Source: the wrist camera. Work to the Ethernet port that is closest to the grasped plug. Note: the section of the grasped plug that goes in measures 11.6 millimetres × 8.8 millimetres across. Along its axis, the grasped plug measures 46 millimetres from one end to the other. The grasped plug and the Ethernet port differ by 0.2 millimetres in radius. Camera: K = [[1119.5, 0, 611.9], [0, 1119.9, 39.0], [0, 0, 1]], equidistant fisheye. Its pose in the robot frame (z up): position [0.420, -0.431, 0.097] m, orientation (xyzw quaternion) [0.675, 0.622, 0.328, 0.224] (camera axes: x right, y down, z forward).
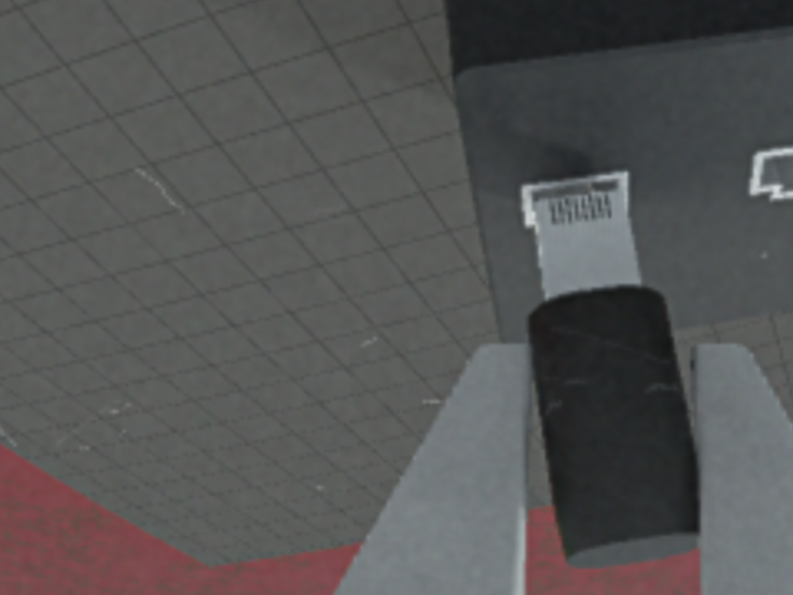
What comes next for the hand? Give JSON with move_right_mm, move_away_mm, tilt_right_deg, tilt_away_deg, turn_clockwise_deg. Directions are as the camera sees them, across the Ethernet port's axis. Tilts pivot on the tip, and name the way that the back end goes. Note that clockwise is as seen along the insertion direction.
{"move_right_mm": -0.1, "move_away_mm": 3.0, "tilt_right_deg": 1, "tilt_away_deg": -6, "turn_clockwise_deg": -1}
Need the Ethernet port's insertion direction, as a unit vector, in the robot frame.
[0.00, 0.00, -1.00]
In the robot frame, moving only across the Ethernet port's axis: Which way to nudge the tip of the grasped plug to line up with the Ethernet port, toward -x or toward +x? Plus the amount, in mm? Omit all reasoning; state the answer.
+x, 3.0 mm
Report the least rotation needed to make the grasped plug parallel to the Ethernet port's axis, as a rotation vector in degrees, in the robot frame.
[0, -6, 0]
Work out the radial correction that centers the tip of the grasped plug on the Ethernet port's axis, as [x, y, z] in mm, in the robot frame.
[3.0, 0.1, 0.0]
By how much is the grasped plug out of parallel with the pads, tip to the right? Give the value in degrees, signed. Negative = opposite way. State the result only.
-9
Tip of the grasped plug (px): [578, 206]
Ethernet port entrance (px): [576, 199]
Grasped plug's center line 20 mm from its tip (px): [602, 347]
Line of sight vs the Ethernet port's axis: 54°
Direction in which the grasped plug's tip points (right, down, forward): [-0.16, -0.78, 0.60]
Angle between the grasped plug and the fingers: 16°
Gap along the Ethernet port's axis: 3.3 mm
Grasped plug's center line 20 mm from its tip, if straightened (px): [602, 340]
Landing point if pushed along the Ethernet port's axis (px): [574, 186]
